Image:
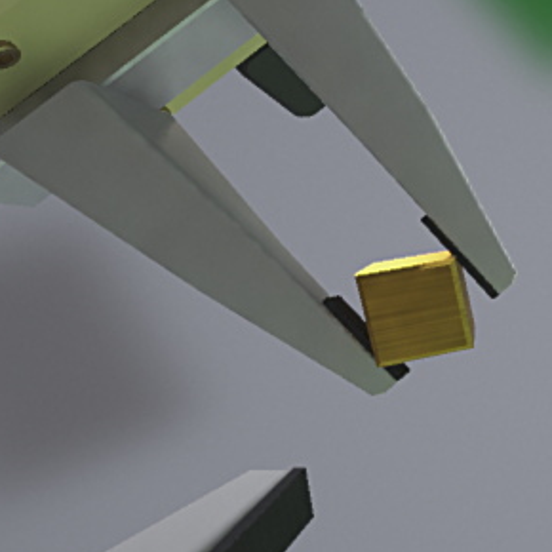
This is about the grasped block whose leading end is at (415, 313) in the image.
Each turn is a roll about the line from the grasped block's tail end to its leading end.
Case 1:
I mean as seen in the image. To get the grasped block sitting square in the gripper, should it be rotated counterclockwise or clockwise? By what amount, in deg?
Counterclockwise, 31°
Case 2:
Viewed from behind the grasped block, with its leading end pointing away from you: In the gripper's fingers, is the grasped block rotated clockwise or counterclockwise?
Counterclockwise
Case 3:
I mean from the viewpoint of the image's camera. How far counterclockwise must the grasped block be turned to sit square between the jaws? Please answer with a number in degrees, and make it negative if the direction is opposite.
31
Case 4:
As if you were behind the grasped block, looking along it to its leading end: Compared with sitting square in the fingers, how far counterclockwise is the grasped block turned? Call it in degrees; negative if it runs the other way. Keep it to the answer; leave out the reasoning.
31
